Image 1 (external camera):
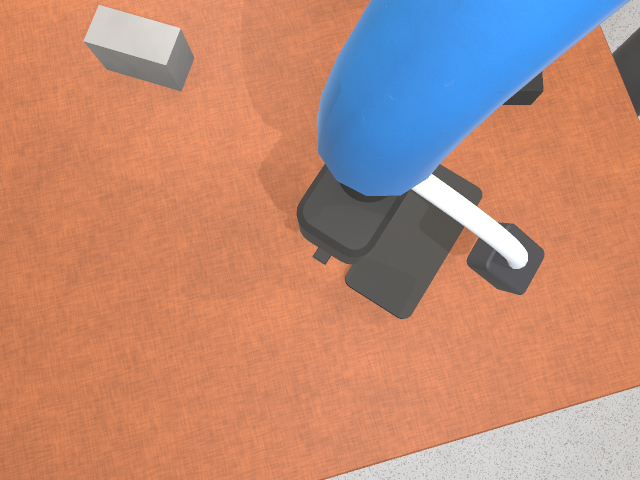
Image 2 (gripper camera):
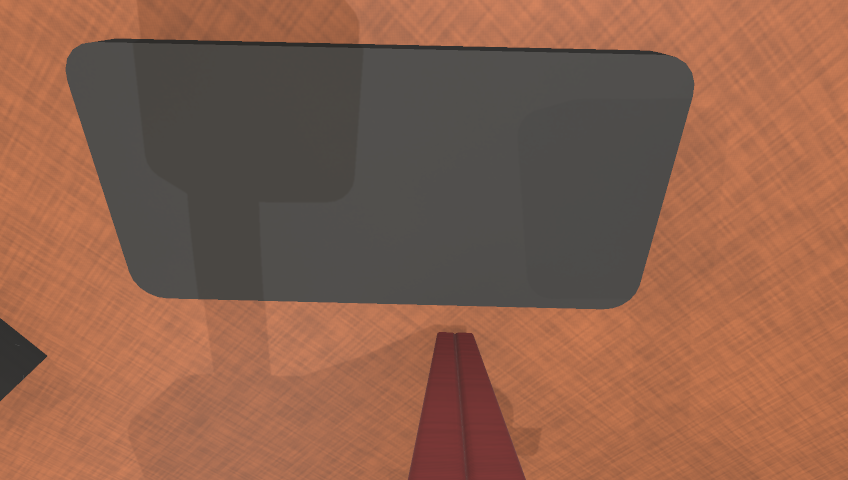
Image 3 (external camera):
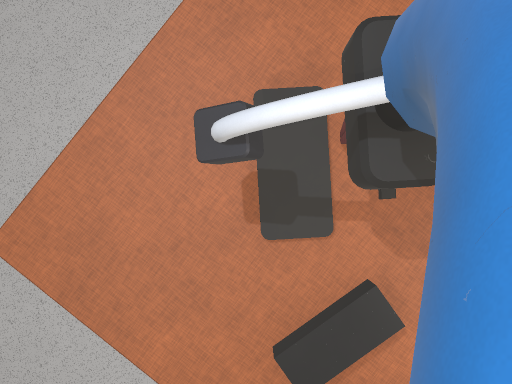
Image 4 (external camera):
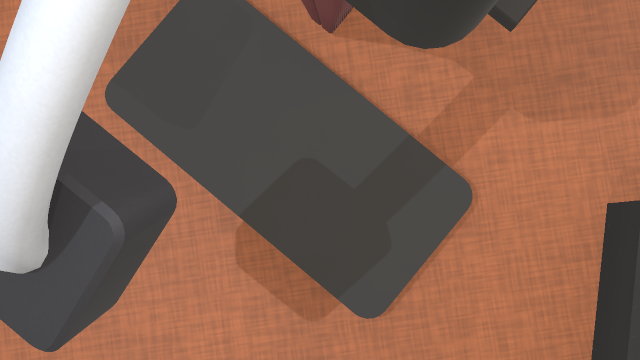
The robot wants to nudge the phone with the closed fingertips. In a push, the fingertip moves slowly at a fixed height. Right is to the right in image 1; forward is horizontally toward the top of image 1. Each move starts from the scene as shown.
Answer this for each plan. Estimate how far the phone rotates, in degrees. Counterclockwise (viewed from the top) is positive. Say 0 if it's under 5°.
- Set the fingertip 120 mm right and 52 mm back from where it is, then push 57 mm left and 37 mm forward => 0
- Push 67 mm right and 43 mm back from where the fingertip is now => 38
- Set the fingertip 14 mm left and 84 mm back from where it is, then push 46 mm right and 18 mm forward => 6
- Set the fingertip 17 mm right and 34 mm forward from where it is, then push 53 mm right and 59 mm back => 0
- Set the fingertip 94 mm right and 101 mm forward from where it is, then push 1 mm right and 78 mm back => -9
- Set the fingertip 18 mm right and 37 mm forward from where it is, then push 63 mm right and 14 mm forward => -17
